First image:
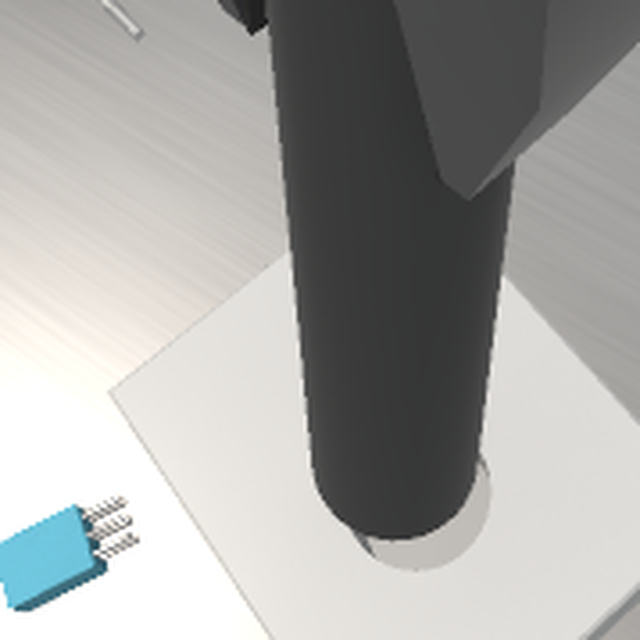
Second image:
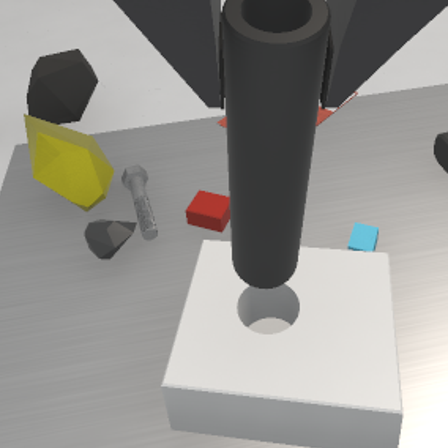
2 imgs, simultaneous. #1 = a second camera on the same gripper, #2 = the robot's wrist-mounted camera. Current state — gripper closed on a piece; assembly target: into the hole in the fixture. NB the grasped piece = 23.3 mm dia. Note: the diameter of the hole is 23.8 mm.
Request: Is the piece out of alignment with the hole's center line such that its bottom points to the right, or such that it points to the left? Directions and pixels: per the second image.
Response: Left
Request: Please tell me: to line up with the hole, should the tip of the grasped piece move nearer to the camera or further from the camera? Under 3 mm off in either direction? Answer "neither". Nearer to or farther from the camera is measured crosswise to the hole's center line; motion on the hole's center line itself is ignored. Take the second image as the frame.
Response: neither
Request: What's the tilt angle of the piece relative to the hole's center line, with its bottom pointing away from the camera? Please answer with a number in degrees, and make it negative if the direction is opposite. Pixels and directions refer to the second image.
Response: +15
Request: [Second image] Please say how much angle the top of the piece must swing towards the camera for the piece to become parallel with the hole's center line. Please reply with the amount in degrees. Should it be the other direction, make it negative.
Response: -15
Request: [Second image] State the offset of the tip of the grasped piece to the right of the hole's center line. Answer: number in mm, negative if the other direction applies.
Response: 0
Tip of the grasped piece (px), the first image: (394, 457)
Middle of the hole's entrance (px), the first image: (416, 490)
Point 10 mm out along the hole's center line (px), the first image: (408, 478)
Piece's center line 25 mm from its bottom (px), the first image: (395, 370)
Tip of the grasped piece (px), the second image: (264, 256)
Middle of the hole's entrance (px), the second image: (268, 306)
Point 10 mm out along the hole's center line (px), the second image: (267, 288)
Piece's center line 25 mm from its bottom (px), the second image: (266, 219)
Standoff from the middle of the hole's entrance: 26 mm
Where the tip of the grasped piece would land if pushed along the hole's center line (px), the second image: (267, 305)
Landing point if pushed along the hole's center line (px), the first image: (416, 491)
